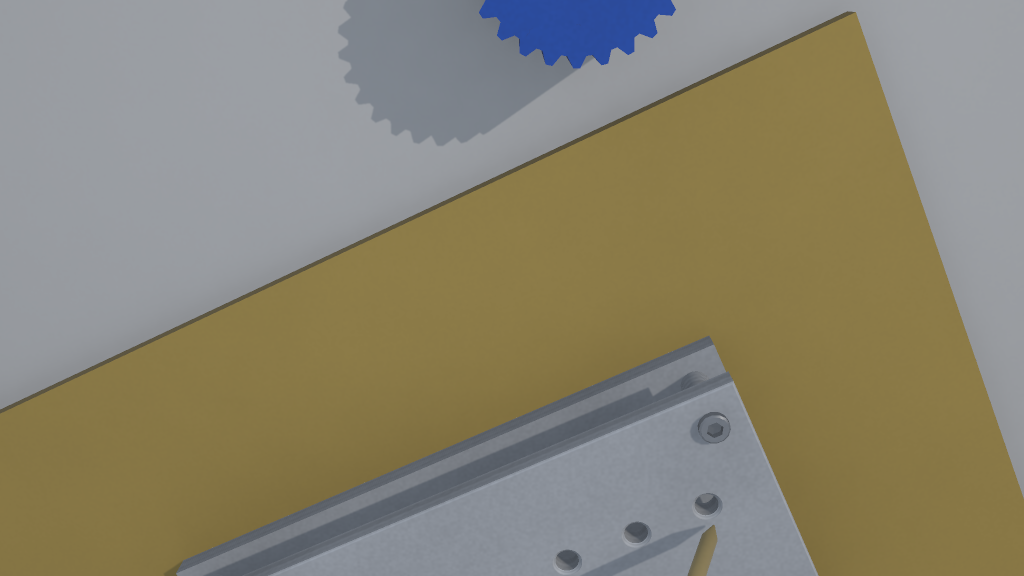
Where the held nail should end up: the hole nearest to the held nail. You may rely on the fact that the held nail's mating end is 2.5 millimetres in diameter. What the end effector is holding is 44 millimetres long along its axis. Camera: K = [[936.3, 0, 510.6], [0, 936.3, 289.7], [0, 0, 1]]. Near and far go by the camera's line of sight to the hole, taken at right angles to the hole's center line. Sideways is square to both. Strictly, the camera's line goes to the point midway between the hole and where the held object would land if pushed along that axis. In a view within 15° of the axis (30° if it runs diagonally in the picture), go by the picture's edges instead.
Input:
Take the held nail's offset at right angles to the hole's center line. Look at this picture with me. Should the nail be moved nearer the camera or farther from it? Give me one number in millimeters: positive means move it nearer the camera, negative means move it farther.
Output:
+2.9 mm
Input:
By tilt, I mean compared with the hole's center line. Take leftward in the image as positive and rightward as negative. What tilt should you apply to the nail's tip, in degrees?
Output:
20°
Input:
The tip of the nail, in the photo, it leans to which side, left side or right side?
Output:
right
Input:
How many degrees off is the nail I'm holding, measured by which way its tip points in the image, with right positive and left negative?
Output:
20°
